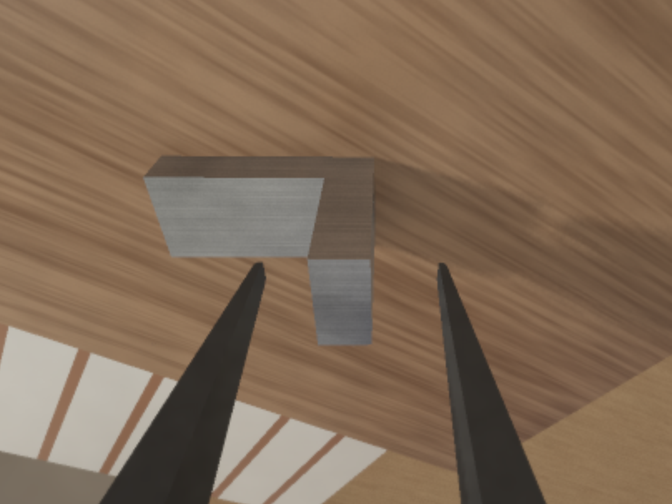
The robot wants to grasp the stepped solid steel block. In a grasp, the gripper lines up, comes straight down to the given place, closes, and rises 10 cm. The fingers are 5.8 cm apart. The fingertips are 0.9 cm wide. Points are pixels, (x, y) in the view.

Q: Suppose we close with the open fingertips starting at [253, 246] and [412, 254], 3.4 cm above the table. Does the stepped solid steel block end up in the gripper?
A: Yes
